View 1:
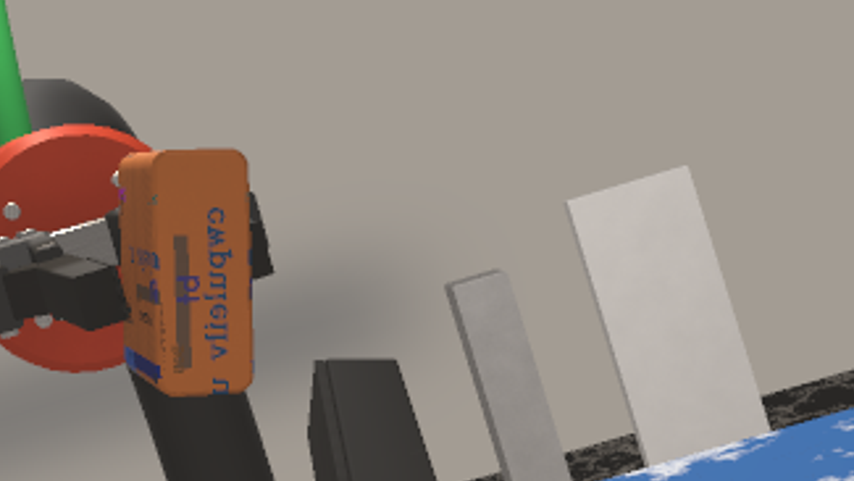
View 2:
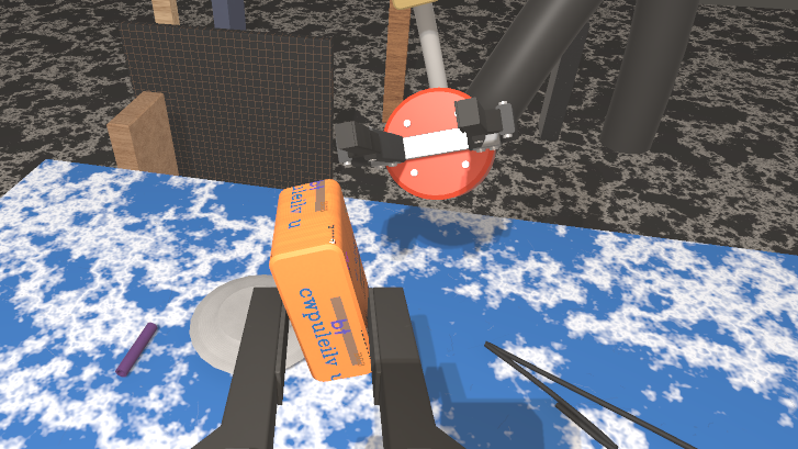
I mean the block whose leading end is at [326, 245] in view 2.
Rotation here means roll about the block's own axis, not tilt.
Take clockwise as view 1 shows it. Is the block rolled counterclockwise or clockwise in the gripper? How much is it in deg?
clockwise, 15°

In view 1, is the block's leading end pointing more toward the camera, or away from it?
toward

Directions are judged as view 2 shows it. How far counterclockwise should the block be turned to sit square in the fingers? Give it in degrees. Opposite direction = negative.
-15
